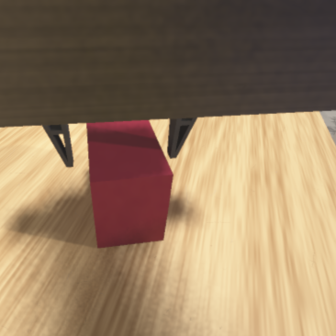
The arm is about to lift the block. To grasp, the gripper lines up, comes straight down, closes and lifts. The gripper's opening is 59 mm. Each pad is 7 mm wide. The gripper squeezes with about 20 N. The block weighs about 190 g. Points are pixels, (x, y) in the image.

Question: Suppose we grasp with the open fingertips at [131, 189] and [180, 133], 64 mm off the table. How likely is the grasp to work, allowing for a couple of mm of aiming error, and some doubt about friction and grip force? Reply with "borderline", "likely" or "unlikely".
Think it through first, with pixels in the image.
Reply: Way in: clear.
Between the pads: nothing. They close 7 mm short of it.
Answer: unlikely
